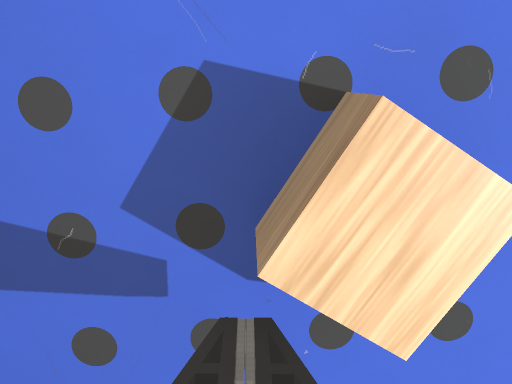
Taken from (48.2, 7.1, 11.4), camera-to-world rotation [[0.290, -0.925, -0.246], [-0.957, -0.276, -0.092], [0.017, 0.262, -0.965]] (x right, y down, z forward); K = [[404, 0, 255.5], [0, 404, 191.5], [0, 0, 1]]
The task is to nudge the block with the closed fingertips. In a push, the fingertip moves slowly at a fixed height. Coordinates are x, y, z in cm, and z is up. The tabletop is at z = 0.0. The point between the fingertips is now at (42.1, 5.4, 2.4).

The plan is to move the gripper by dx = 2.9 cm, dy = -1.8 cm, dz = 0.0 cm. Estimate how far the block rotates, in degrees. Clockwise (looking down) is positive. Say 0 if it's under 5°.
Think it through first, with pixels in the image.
The push goes from (245, 338) to (353, 255).
In the image, it goes mostly right.
The center of mass is at (374, 217). Projected to the push's height, it's at (385, 229).
The push's line passes through the center of mass.
Pushing right, through the center of mass, slides it with almost no turn.
Answer: 0

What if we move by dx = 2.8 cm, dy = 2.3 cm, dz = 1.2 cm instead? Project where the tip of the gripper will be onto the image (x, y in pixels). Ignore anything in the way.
(176, 232)

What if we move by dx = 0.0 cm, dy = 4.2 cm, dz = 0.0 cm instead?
(79, 296)

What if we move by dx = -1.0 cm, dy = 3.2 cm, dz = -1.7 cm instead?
(131, 305)
